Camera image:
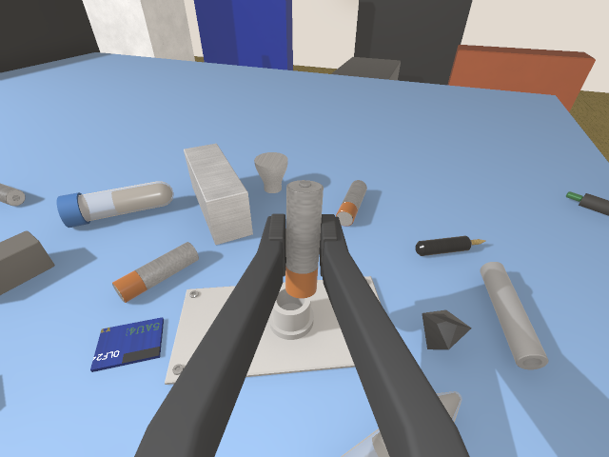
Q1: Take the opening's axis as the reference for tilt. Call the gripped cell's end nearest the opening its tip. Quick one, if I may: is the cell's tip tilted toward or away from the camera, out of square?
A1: Toward

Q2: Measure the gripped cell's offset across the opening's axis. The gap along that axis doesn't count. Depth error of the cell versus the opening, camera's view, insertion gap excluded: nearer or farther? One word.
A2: nearer

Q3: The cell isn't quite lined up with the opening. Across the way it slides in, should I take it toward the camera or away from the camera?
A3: away

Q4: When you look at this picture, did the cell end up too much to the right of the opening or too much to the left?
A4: right

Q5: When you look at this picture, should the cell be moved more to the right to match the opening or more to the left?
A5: left

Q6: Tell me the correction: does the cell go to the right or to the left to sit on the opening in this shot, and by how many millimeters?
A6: To the left, 5.1 millimeters

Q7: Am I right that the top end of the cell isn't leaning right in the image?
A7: No
